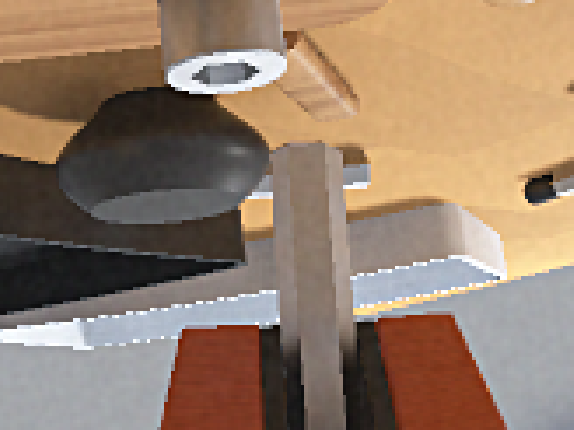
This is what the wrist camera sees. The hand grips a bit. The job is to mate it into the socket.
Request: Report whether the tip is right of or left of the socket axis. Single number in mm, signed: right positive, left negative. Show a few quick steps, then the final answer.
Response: Tip at (305, 148), socket at (226, 74)
Gap along the axis ≈ 10.0 mm
Pushed straight in, it lands at (294, 72)
Its miss has a component of 68.4 px right
Scale that way ≈ 8.07 px/mm
Offset = 68.4 / 8.07 = 8.5 mm
Answer: +8.5

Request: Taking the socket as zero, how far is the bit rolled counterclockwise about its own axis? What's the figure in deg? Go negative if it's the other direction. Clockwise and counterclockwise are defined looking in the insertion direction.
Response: 0

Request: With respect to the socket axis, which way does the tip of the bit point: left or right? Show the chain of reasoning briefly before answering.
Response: Tip at (305, 148)
30 mm back along its center line: (323, 395)
If it were straight, that would be at (344, 393)
The difference has a component of 21.1 px left
At about 8.69 px/mm, that's 21.1 / 8.69 = 2.4 mm
Its tail end leans asin(2.4 / 30) = 5° that way, so its tip points right
Answer: Right

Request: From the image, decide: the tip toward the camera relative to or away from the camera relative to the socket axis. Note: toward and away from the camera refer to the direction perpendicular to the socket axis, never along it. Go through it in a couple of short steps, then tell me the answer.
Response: Tip at (305, 148), socket at (226, 74)
Gap along the axis ≈ 10.0 mm
Pushed straight in, it lands at (294, 72)
Its miss has a component of 6.0 px away from the camera
Scale that way ≈ 2.66 px/mm
Offset = 6.0 / 2.66 = 2.3 mm
Answer: Away
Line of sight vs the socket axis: 71°
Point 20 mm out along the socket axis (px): (245, 234)
